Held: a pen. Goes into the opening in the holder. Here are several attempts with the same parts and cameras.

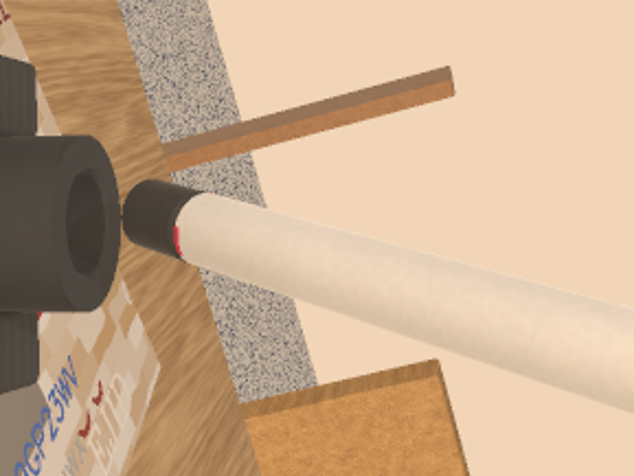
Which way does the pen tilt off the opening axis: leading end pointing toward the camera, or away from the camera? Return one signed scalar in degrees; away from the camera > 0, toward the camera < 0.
+31.6
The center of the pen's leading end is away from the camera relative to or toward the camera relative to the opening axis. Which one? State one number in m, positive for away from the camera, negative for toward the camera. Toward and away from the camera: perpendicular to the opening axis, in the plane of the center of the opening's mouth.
+0.001
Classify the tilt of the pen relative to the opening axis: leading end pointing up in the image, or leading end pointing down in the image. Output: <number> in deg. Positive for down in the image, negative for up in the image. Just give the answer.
-11.6
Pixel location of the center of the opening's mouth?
[89, 223]
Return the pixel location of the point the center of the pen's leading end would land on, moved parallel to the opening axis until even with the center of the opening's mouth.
[91, 211]

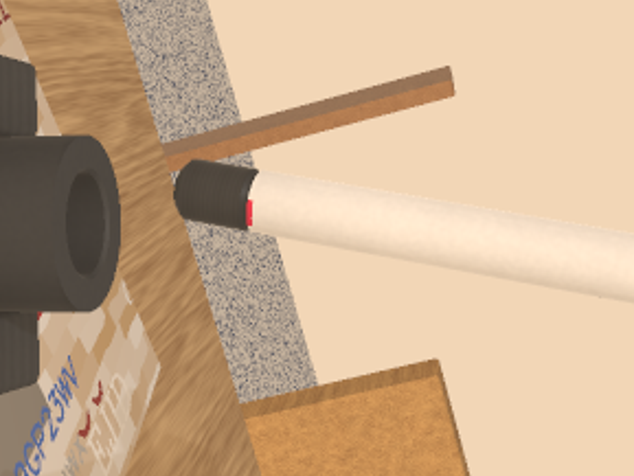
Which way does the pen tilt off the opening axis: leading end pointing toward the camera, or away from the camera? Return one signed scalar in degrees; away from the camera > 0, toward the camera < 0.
+5.9
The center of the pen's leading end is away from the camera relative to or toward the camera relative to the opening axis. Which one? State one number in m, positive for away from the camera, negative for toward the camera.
+0.013
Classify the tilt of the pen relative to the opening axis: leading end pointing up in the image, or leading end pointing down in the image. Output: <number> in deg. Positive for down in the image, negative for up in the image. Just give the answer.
-10.2
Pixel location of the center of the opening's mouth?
[89, 223]
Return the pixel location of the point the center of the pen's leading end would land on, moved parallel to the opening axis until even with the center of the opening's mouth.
[132, 188]

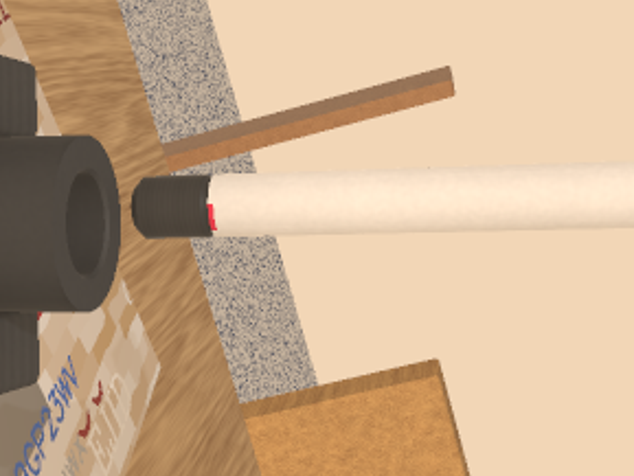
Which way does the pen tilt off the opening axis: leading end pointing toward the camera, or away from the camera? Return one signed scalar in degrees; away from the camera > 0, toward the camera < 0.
+0.3
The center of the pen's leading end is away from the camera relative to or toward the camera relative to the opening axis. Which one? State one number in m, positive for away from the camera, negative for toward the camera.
+0.012
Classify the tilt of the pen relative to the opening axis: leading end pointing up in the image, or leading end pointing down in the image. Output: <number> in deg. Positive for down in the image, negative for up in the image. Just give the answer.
+0.9
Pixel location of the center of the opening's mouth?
[89, 223]
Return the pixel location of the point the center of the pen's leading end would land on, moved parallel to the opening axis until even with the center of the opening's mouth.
[129, 207]

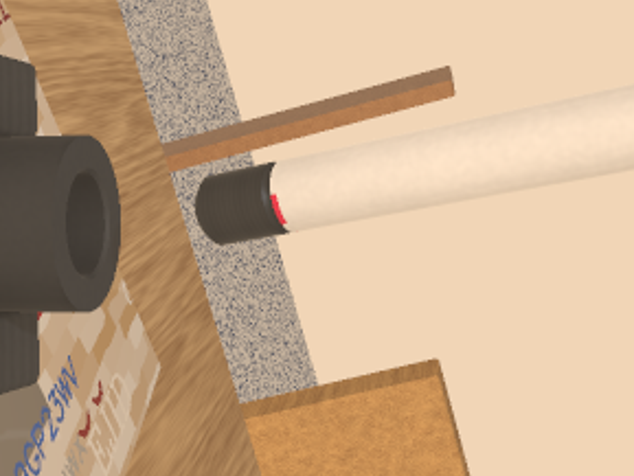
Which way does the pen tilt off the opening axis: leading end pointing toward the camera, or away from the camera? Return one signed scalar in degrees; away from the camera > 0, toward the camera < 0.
+16.5
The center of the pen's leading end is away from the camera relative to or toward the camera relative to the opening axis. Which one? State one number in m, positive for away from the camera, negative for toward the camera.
-0.001
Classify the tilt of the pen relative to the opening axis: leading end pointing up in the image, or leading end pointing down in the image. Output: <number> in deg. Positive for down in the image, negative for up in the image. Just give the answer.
+9.1
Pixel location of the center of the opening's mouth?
[89, 223]
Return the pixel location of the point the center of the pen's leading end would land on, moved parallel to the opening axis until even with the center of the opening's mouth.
[85, 213]

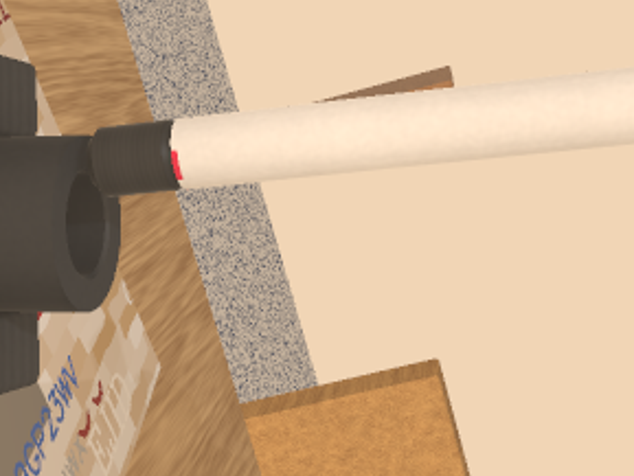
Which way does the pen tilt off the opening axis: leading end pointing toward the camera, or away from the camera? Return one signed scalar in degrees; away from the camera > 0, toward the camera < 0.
+1.5
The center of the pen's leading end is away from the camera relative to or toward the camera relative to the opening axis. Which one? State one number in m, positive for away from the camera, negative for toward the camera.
-0.001
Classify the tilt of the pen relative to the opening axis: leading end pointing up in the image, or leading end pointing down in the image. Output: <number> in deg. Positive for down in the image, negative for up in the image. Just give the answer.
+4.8
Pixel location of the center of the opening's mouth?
[89, 223]
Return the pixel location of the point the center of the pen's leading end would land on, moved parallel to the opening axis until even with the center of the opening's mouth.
[83, 163]

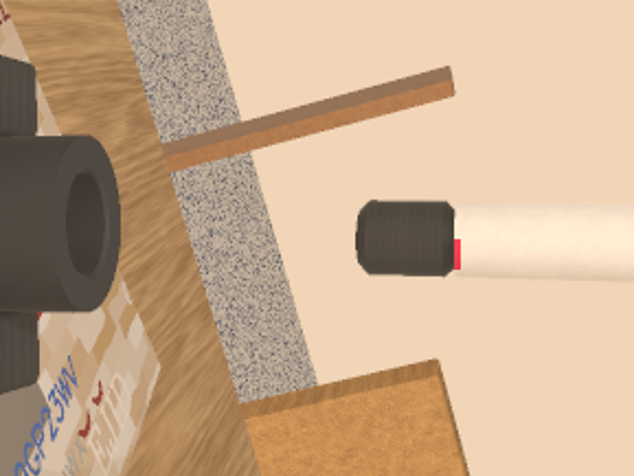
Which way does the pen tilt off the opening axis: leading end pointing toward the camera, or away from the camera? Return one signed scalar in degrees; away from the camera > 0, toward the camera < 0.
+1.4
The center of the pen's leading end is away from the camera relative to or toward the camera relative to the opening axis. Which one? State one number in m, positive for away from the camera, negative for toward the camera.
-0.004
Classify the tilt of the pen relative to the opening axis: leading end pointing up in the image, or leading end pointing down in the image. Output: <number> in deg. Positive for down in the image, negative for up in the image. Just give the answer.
-1.5
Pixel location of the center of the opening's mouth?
[89, 223]
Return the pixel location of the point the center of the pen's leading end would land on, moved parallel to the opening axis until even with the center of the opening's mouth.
[74, 238]

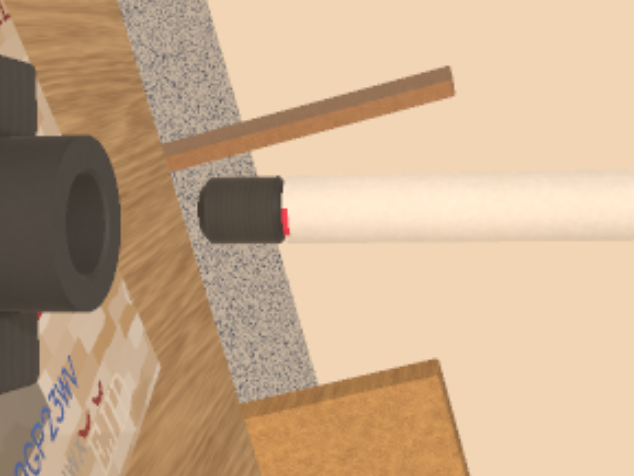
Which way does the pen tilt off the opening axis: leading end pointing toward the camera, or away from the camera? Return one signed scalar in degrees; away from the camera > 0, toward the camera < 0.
+0.1
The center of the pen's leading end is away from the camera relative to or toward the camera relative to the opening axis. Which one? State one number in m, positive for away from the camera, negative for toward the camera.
+0.006
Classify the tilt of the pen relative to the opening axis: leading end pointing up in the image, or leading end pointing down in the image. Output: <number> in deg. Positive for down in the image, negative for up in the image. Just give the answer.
+0.2
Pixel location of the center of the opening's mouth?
[89, 223]
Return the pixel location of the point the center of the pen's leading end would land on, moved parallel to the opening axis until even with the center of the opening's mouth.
[108, 211]

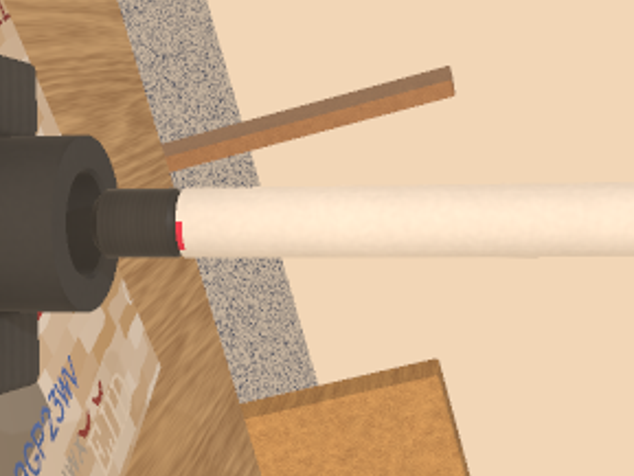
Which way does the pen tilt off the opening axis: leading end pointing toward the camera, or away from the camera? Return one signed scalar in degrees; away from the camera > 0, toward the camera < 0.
0.0
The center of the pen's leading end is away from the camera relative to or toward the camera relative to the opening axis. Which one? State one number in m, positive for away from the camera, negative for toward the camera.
0.000
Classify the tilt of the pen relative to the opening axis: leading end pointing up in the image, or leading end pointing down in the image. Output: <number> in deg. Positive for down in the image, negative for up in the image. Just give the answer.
0.0
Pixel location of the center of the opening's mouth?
[89, 223]
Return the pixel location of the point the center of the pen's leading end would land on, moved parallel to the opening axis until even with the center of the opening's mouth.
[89, 223]
